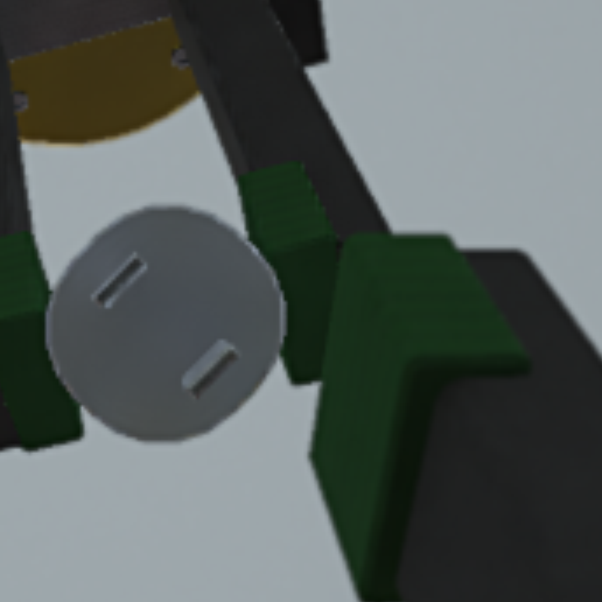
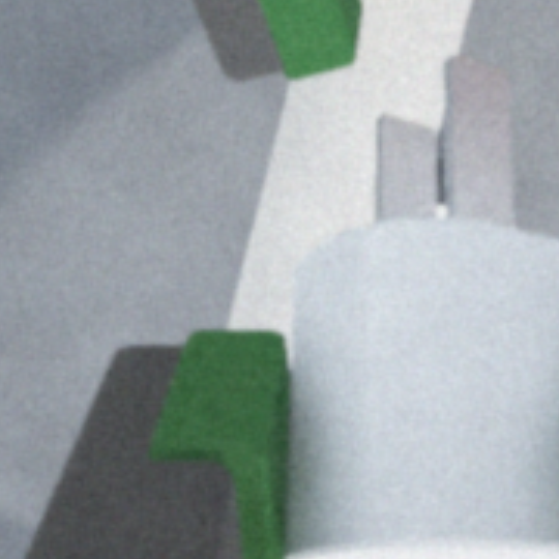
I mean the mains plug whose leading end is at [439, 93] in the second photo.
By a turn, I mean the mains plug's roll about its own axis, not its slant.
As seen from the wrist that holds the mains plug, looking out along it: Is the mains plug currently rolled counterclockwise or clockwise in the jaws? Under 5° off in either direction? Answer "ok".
Clockwise

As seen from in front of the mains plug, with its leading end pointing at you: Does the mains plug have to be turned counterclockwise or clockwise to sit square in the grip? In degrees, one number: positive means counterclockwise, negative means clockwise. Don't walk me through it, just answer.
-31

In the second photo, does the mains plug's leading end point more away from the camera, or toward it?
Away

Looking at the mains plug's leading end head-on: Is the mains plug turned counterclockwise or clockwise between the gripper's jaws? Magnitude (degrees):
31° counterclockwise

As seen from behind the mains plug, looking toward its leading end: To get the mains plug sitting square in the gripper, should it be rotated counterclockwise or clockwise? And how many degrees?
31° counterclockwise
